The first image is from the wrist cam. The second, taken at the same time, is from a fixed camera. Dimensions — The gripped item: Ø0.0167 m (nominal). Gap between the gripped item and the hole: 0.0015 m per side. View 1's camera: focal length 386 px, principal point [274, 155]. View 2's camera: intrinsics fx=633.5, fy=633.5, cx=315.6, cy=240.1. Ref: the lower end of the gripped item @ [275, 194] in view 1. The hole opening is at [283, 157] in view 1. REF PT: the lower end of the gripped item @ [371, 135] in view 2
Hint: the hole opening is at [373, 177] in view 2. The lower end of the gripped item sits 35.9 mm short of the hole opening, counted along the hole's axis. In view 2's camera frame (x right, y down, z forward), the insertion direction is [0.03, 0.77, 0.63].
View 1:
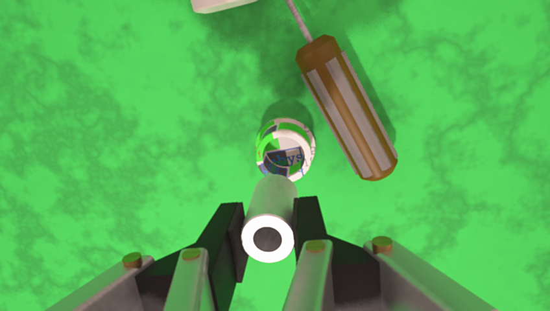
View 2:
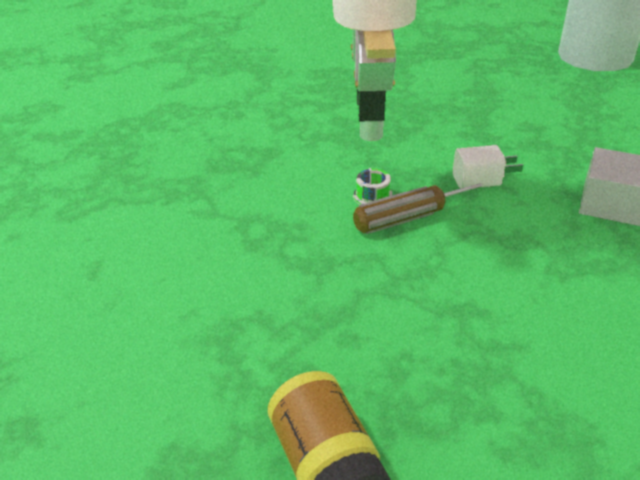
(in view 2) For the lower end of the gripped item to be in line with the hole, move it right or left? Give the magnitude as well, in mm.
right, 2.6 mm

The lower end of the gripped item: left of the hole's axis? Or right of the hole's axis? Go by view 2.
left

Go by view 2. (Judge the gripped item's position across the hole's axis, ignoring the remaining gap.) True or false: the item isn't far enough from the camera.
False

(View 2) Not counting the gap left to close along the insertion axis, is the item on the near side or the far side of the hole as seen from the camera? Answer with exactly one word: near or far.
far

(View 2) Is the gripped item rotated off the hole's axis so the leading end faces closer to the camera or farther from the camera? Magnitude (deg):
0 degrees
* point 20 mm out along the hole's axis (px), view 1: [280, 173]
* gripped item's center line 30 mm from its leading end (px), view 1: [268, 236]
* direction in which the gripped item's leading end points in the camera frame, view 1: [0.08, -0.32, 0.94]
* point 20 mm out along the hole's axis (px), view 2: [374, 154]
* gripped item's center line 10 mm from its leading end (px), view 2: [371, 123]
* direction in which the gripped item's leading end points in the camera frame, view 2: [0.03, 0.77, 0.63]
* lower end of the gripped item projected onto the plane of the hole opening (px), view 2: [370, 176]
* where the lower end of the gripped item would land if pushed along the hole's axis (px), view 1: [281, 162]
